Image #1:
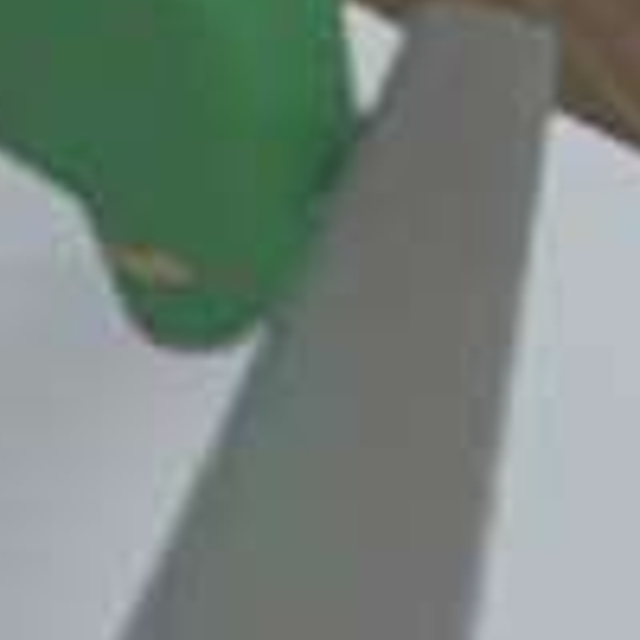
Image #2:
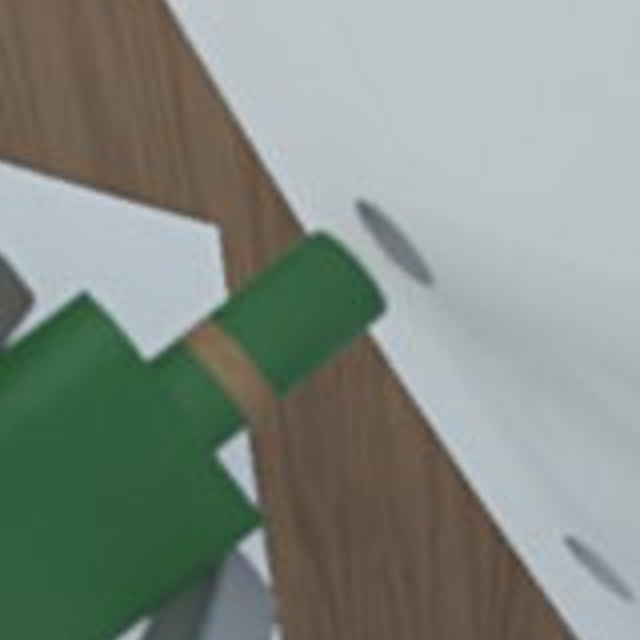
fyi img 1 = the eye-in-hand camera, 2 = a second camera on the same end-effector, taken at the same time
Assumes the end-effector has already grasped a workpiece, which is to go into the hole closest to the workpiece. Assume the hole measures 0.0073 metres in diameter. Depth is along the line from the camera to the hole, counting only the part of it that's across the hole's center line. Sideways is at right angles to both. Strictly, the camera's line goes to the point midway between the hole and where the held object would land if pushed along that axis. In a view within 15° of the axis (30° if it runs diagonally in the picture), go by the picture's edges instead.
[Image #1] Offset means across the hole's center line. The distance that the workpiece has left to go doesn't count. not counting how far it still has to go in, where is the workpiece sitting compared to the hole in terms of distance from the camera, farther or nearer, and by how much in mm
nearer, 1.2 mm
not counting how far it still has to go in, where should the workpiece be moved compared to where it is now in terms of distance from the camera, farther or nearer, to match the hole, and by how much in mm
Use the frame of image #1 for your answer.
farther, 1.2 mm
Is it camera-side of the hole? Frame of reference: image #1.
Yes.
